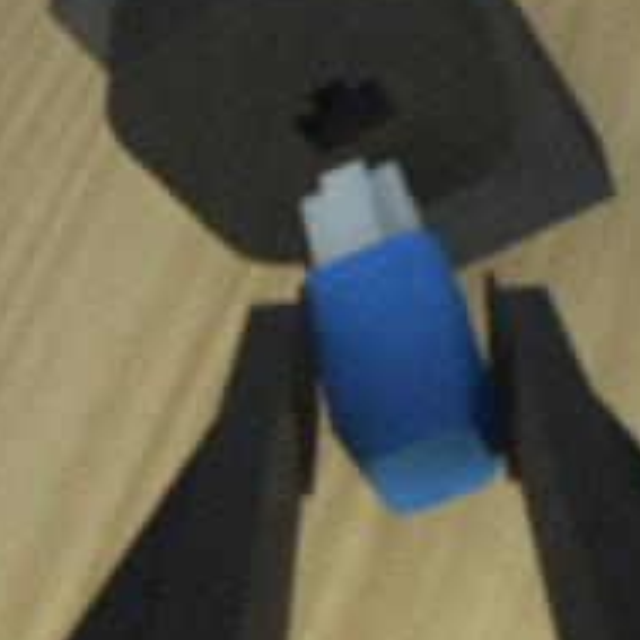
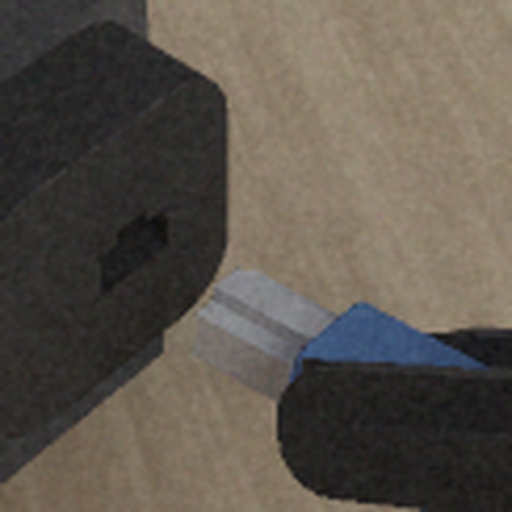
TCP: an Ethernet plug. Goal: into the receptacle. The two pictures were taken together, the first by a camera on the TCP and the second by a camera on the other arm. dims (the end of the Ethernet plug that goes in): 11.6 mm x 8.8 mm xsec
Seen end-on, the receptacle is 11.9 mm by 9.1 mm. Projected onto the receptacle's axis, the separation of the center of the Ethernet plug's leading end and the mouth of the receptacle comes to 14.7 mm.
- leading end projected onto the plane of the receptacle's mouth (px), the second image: [133, 252]
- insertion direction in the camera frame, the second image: [-0.75, -0.52, 0.39]
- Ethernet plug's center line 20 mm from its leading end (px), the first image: [390, 320]

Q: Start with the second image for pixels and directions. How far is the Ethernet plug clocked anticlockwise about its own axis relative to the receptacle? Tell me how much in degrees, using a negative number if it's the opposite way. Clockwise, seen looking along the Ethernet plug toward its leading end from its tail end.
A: -10

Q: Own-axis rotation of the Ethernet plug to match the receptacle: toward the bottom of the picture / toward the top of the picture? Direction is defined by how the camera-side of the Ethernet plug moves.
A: down

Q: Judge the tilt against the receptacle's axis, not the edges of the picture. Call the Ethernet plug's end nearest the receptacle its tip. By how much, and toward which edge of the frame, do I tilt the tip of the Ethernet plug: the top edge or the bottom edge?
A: 5° toward the top edge

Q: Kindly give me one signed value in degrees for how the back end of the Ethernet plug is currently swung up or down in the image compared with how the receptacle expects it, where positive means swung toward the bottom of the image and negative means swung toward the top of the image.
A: -5°
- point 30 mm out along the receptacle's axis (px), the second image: [316, 374]
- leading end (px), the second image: [220, 310]
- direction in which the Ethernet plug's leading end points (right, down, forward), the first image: [-0.20, -0.74, 0.64]
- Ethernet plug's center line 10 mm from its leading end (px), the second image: [287, 347]
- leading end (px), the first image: [357, 199]
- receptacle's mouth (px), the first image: [347, 117]
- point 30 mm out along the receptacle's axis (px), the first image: [371, 296]
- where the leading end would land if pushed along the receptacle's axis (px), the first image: [346, 118]
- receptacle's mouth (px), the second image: [134, 251]

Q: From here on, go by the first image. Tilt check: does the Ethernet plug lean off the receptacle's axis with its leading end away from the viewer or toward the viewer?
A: away

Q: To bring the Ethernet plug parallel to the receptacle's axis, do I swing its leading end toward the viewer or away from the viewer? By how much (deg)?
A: 2° toward
